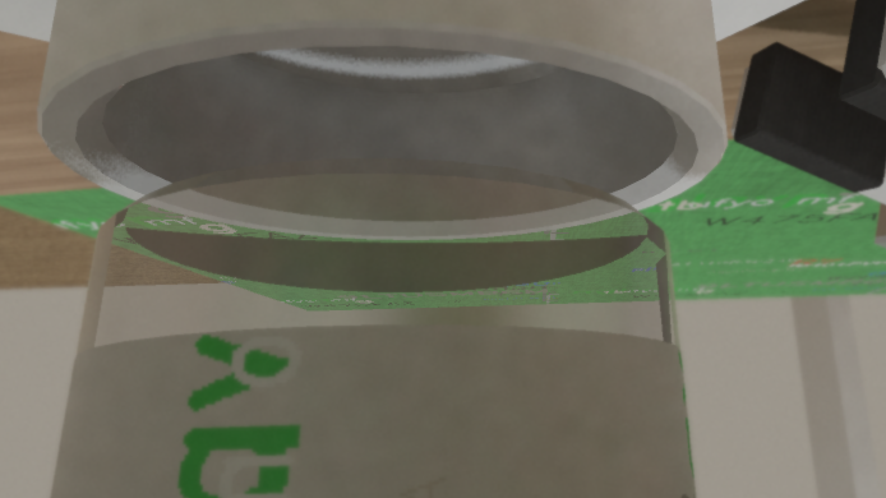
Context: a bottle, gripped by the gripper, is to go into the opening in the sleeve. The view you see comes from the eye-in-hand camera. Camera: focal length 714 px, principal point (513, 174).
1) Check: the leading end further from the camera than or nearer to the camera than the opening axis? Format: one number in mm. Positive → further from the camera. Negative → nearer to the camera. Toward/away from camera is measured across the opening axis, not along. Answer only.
0.6

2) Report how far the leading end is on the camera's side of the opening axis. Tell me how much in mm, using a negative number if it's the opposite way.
-0.6

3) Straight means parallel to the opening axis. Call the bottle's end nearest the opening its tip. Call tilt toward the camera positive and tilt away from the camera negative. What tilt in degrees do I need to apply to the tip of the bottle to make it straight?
+3°

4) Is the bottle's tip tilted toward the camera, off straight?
No.

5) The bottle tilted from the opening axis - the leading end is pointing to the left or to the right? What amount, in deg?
0 degrees

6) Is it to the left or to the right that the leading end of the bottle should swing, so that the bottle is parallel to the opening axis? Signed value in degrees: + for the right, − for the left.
0

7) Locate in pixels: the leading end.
(399, 246)

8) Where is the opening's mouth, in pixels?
(405, 177)

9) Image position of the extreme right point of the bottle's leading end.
(635, 249)

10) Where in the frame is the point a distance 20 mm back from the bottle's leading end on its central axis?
(394, 433)

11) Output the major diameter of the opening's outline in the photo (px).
578 px

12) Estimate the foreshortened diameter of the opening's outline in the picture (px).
174 px

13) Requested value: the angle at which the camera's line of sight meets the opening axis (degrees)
73 degrees

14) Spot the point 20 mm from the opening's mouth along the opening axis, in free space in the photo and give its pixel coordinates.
(402, 354)

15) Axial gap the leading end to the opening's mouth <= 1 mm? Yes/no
no

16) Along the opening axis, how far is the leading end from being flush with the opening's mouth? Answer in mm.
8.1 mm

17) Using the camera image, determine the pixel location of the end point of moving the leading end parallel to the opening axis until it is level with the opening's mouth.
(401, 178)
